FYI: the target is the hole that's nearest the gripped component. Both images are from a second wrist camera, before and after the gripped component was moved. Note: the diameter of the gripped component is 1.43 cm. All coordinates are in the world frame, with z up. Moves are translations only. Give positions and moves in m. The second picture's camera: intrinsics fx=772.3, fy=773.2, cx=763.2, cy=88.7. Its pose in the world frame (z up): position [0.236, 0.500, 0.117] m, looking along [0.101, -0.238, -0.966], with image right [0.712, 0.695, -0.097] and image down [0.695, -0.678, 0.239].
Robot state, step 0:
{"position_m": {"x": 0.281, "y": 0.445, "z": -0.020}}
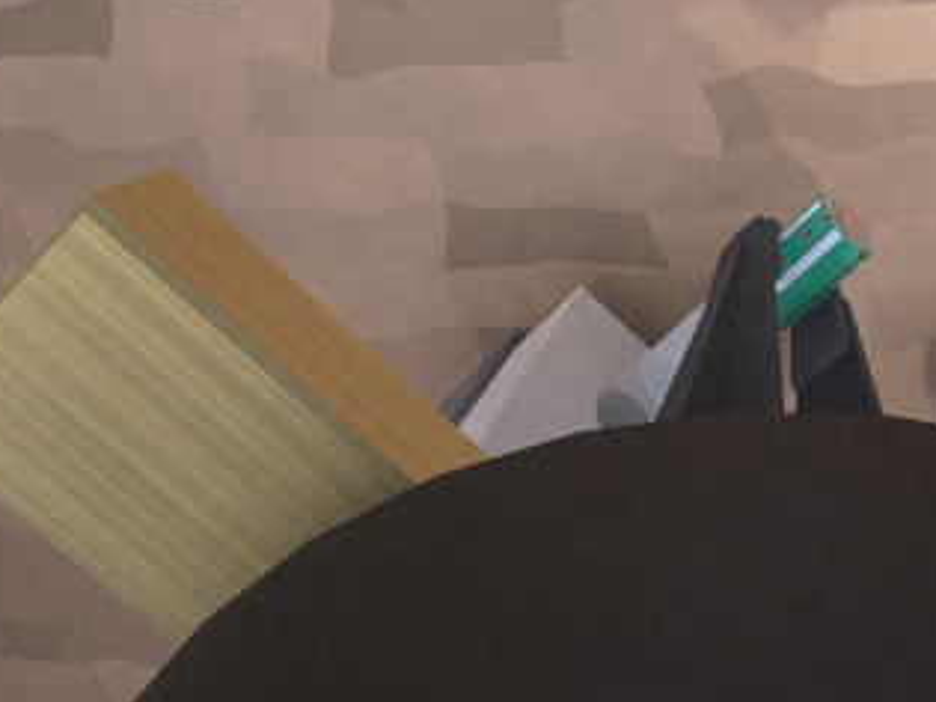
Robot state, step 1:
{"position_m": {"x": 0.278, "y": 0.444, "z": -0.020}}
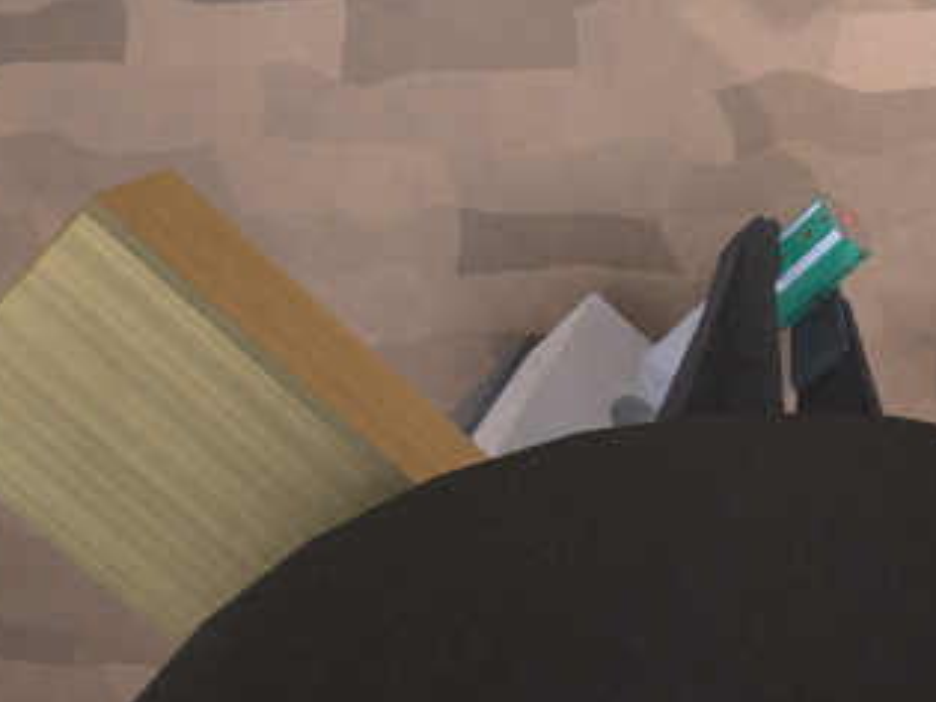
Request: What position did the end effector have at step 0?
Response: {"x": 0.281, "y": 0.445, "z": -0.020}
